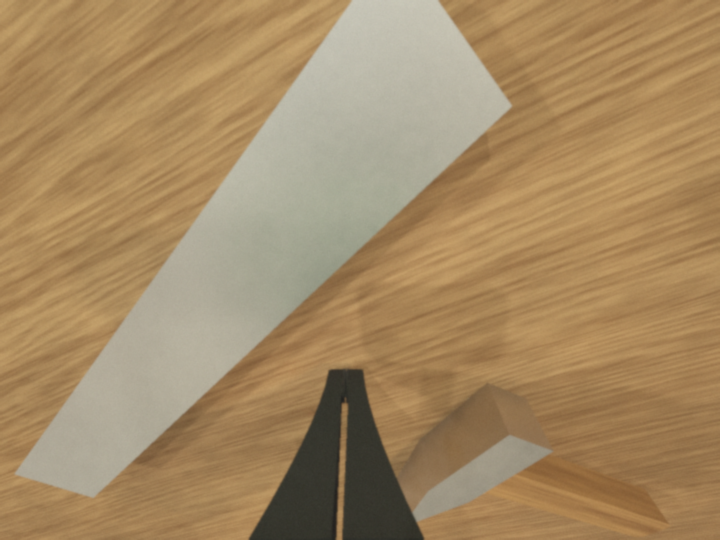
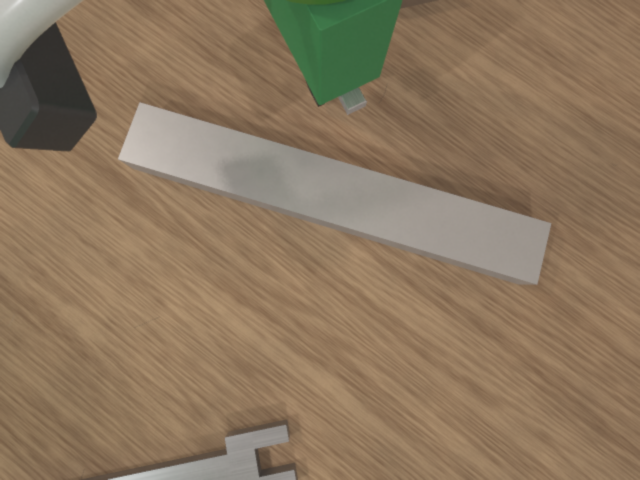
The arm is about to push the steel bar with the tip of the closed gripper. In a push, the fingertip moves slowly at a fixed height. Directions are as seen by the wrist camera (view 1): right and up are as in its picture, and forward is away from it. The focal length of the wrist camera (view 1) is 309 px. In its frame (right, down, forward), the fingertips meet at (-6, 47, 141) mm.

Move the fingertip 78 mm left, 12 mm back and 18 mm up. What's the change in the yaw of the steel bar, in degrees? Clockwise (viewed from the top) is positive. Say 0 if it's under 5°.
0
